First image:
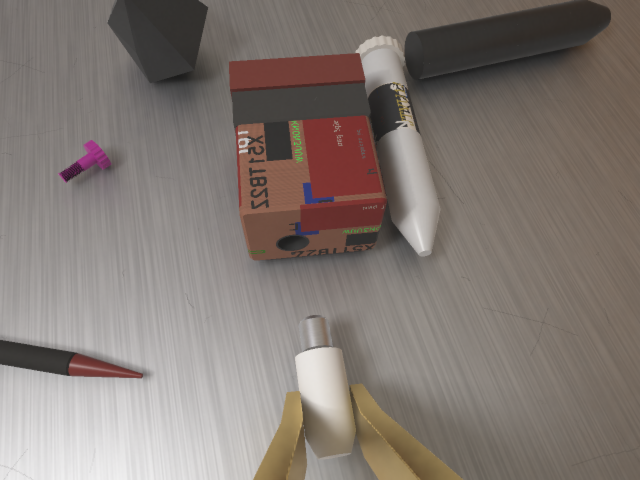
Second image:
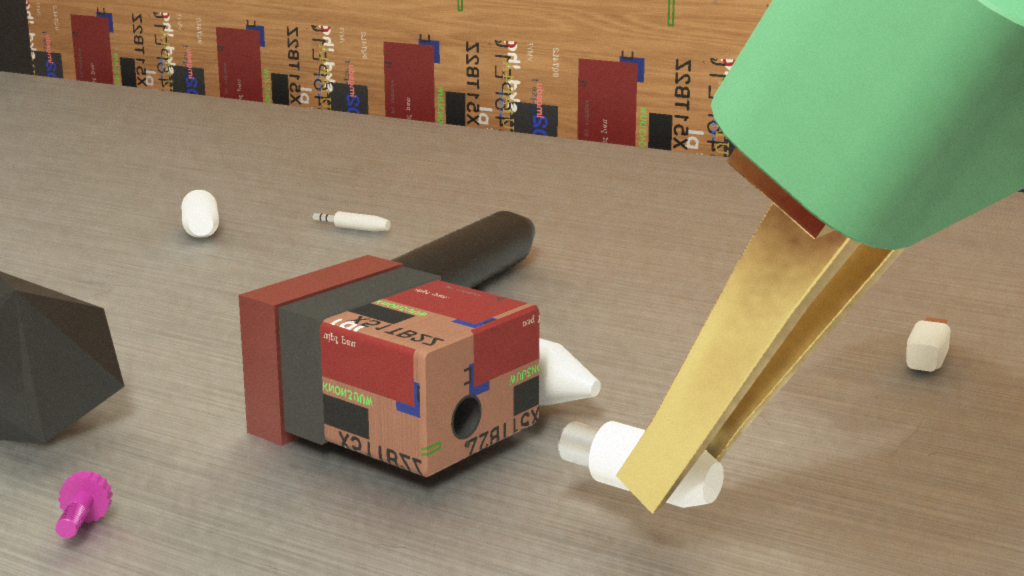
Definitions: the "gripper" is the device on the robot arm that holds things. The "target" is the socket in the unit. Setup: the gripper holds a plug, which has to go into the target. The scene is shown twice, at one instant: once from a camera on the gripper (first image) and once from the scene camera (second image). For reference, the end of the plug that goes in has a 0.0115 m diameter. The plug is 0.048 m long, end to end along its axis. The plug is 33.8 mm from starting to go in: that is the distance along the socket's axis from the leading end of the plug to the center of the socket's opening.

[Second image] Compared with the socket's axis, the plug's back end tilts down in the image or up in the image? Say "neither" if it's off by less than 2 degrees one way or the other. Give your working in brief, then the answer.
Tip at (565, 439)
30 mm back along its center line: (654, 465)
If it were straight, that would be at (652, 467)
The difference has a component of 2.3 px up in the image
At about 3.64 px/mm, that's 2.3 / 3.64 = 0.6 mm
Its back end leans asin(0.6 / 30) = 1° that way, so its tip points down in the image
=> neither

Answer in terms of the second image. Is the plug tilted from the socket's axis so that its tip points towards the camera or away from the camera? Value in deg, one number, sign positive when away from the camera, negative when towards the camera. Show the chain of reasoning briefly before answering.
If it were straight, the plug would be seen about 57° from end-on
It's seen about 59° from end-on
Its back end leans 59 - 57 = 2° away from the camera, so its tip points towards the camera
=> -2

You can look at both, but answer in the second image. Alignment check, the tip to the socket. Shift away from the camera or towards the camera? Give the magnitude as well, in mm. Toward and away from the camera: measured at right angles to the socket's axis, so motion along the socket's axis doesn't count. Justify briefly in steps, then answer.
The second image: tip at (565, 439), socket at (466, 417)
The first image: tip at (312, 318), socket at (292, 243)
Let g be the gap along the axis, d the offset away from the second image's camera, and s the offset downward in the second image
s ≈ -2.7 mm
In the second image it looks 29.2 mm out along the axis: 0.8 g + 0.61 d = 29.2
In the first image it looks 4.7 mm across the axis (right is positive): 0.86 d - 0.51 s = 4.7
Solving: g = 33.6 mm, d = 3.9 mm
=> towards, 3.9 mm
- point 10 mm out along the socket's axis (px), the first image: (294, 264)
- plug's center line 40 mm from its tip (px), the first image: (330, 429)
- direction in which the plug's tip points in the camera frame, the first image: [-0.15, -0.87, 0.48]
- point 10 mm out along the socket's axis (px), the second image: (492, 425)
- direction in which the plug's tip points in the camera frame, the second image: [-0.80, -0.18, 0.57]
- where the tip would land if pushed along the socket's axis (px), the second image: (476, 410)
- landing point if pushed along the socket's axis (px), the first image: (303, 241)
